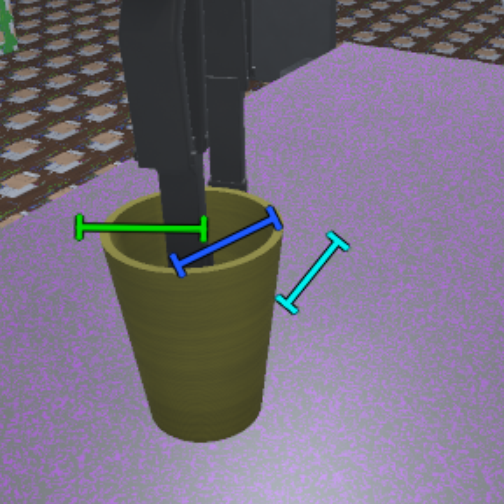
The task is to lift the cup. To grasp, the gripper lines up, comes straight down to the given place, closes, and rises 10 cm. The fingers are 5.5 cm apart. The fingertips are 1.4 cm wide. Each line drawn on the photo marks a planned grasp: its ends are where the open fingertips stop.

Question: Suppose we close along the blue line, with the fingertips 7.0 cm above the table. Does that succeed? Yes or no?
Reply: Yes
